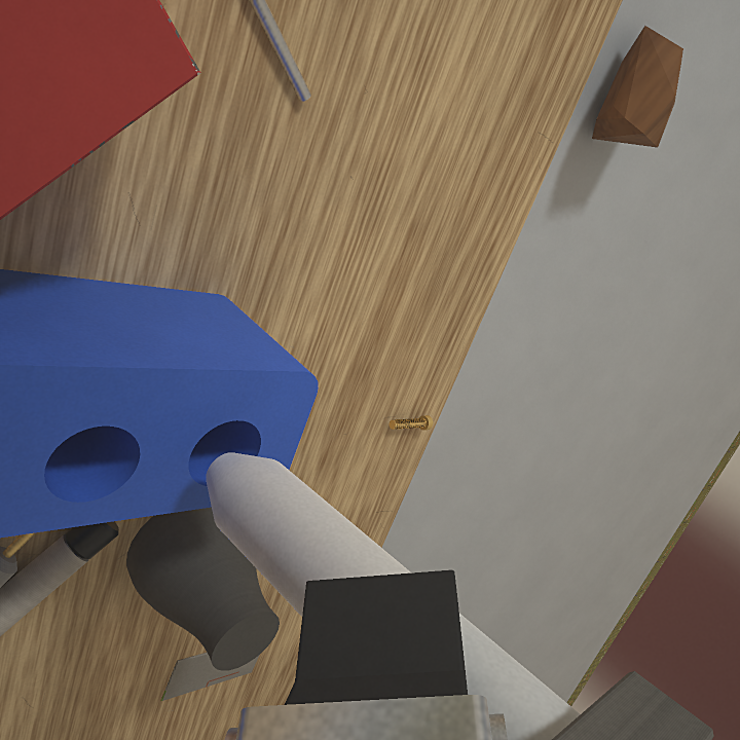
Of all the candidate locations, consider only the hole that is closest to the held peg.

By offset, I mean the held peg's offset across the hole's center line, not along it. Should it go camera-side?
No.
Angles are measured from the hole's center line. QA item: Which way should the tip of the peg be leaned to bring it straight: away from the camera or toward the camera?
The tip should be leaned 2° toward the camera.
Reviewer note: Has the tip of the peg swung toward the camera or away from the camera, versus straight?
The tip has swung 2° away from the camera.
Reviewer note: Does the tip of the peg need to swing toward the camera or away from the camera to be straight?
The tip needs to swing 2° toward the camera.
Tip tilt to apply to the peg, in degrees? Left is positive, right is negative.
-6°
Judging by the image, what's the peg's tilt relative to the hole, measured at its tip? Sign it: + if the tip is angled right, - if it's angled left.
-6°
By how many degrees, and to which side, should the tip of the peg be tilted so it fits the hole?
6° to the right
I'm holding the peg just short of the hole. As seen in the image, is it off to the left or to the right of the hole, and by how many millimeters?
To the left, 2.6 mm
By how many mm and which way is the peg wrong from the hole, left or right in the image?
2.6 mm left
